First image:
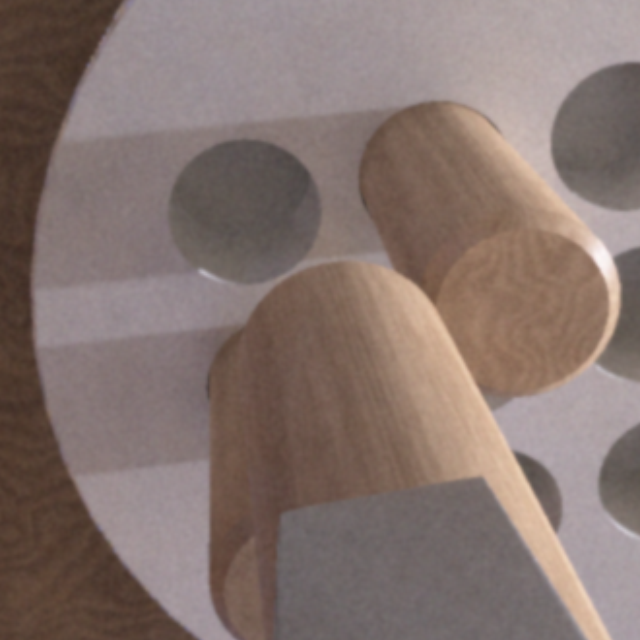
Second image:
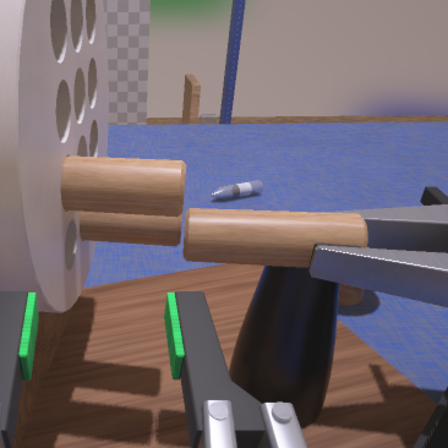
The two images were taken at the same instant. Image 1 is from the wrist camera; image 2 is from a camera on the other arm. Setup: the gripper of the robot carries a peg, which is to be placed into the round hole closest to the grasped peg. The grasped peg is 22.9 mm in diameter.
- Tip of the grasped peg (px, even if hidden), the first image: (340, 352)
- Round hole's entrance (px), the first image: (244, 213)
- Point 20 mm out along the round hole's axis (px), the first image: (249, 262)
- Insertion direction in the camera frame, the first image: [-0.02, -0.23, 0.97]
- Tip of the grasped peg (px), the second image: (184, 234)
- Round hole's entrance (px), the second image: (71, 245)
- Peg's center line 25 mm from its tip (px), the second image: (244, 237)
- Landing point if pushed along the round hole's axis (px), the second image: (70, 227)
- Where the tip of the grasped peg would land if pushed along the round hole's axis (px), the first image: (303, 201)
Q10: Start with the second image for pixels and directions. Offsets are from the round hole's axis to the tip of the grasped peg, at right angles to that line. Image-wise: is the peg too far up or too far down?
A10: Too far up
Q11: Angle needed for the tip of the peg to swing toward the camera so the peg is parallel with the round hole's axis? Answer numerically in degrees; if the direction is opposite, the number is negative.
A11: 1
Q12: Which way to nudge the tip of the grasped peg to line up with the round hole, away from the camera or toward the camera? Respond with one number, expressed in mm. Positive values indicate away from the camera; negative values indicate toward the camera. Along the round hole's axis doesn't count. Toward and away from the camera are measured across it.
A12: 4.3
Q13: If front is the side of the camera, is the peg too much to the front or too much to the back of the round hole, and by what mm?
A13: Too much to the front, 4.3 mm.
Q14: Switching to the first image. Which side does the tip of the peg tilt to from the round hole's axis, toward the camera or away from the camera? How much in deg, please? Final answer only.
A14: 0 degrees
